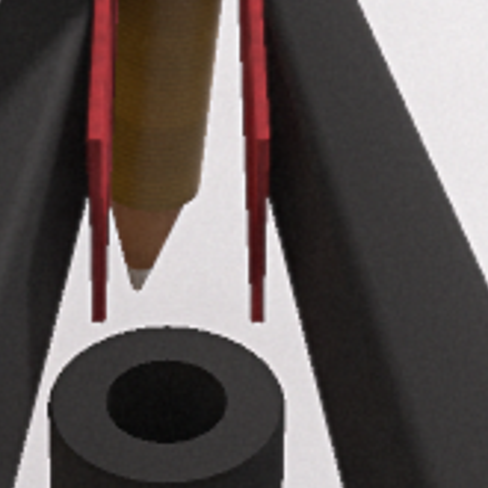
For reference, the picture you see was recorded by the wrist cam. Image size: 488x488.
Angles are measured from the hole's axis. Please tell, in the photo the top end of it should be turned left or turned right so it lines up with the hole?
left
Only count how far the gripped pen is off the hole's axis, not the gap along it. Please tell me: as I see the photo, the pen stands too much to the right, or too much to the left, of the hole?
Too much to the left
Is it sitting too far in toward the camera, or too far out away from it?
Too far out away from it
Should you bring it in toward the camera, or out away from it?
In toward the camera
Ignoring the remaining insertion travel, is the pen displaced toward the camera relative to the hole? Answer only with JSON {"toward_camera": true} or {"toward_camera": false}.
{"toward_camera": false}
